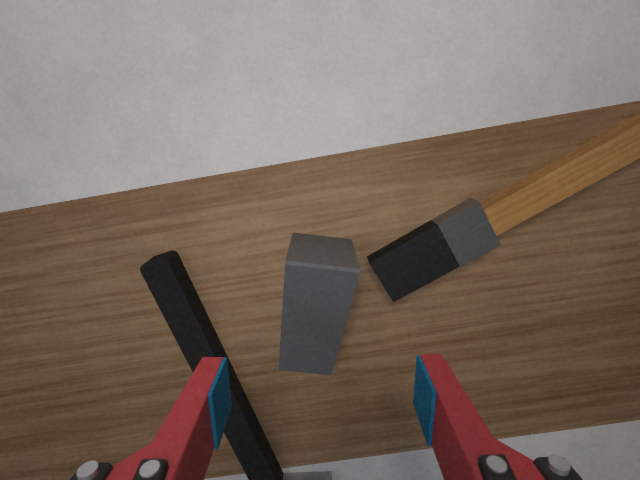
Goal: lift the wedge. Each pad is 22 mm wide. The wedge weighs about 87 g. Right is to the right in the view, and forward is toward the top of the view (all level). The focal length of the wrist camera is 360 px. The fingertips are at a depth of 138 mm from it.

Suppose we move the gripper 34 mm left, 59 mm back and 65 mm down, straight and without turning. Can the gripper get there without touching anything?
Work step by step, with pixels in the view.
Path of the gripper's tip: (322, 380) to (264, 391)
Height above the table: 96 mm to 31 mm
Nothing is in the way.
Answer: Yes

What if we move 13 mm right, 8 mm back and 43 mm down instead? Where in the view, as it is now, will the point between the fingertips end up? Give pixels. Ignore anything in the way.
(346, 337)

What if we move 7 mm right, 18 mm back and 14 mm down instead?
(337, 394)

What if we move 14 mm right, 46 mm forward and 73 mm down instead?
(346, 219)

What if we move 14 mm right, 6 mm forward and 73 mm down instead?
(345, 286)

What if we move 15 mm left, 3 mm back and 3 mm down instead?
(283, 381)

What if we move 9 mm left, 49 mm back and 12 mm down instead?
(300, 454)

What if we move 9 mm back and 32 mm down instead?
(321, 351)
